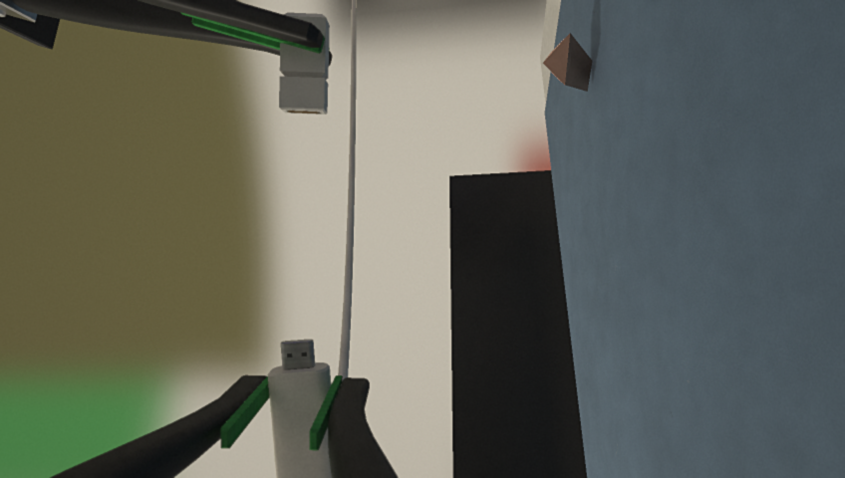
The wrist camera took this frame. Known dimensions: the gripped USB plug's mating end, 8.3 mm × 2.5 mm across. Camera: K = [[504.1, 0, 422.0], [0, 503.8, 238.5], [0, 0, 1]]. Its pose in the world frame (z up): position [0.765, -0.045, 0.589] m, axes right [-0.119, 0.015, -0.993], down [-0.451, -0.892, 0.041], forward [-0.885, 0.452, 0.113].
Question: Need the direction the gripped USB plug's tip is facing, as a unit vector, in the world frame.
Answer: [0.48, 0.87, 0.03]
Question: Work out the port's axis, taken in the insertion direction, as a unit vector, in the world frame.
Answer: [0.48, 0.87, -0.08]
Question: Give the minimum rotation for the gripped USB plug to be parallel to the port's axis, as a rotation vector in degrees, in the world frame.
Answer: [-5, 3, 0]
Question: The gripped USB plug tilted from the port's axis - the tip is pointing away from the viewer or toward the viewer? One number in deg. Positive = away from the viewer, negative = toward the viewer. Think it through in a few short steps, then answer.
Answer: Tip at [296, 340]
30 mm back along its center line: [306, 457]
If it were straight, that would be at [294, 456]
The difference has a component of 1.9 px toward the viewer
At about 1.82 px/mm, that's 1.9 / 1.82 = 1.0 mm
Its tail end leans asin(1.0 / 30) = 2° that way, so its tip points away from the viewer
Answer: 2
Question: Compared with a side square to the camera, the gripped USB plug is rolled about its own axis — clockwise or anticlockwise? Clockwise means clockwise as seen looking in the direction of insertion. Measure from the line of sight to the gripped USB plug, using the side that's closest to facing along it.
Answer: Anticlockwise
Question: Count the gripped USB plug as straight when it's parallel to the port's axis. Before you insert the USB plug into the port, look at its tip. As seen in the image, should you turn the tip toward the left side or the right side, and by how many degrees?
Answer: The right side, 6 degrees
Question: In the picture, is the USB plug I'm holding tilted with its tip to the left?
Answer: Yes
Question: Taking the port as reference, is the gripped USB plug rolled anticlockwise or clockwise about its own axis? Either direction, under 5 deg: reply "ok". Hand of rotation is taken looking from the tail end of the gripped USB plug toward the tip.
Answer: ok
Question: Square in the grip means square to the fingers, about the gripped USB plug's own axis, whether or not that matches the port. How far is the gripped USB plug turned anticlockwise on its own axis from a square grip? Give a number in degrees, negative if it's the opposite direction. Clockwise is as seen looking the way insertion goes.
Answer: 0
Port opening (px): [303, 112]
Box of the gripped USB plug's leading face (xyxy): [280, 338, 313, 342]
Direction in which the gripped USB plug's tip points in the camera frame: [-0.07, -1.00, -0.03]
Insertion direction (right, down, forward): [0.03, -1.00, -0.04]
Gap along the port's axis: 57.8 mm
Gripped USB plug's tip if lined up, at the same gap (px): [298, 339]
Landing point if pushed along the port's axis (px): [302, 110]
